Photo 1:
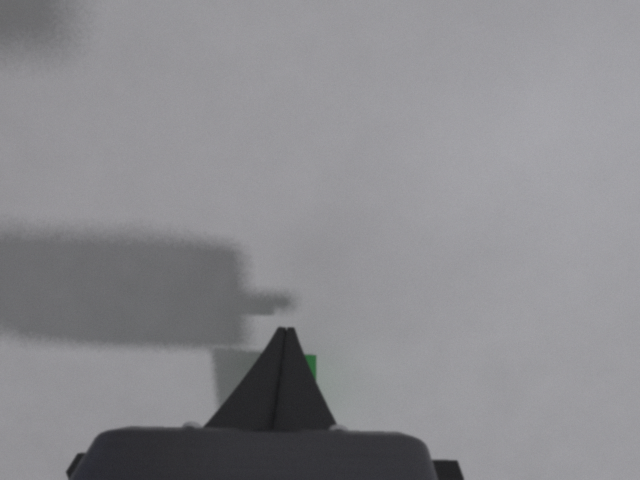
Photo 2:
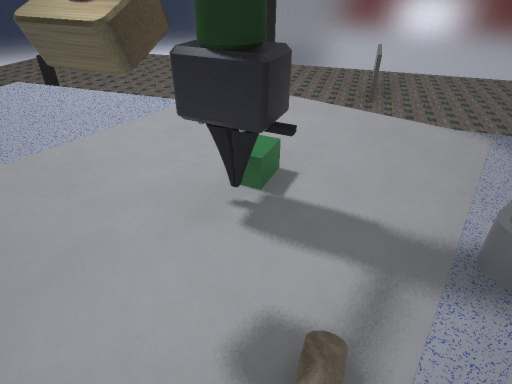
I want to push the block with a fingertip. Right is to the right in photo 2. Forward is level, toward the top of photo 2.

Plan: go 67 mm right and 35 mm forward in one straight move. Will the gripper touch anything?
Yes.
